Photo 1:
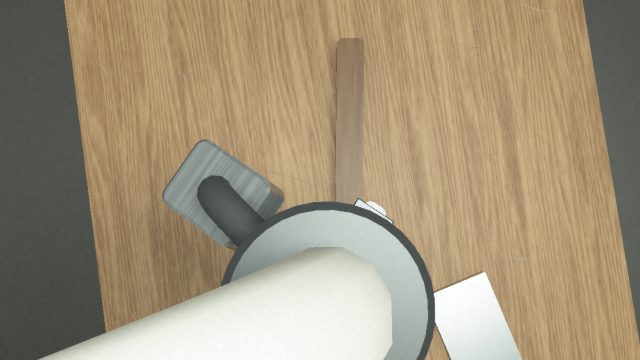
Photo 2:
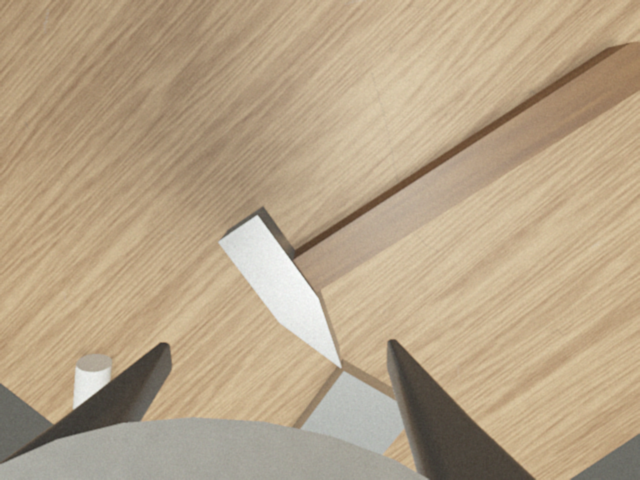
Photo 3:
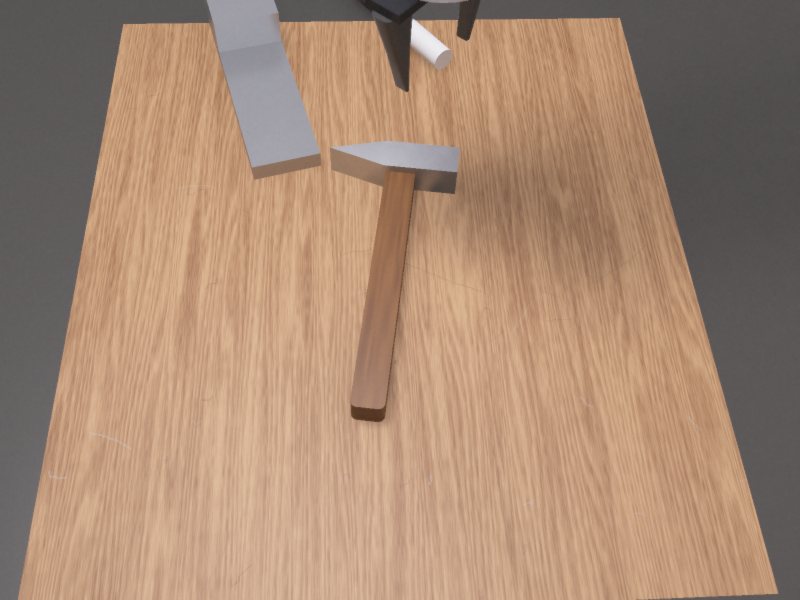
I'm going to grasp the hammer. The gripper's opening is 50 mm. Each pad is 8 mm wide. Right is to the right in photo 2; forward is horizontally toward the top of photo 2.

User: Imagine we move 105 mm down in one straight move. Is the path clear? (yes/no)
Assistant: no

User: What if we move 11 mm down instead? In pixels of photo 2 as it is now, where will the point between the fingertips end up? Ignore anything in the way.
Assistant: [282, 331]

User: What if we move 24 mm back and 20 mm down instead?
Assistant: [287, 392]

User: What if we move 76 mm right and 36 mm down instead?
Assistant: [533, 293]

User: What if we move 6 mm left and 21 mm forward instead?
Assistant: [247, 269]

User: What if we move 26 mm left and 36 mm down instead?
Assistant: [203, 294]
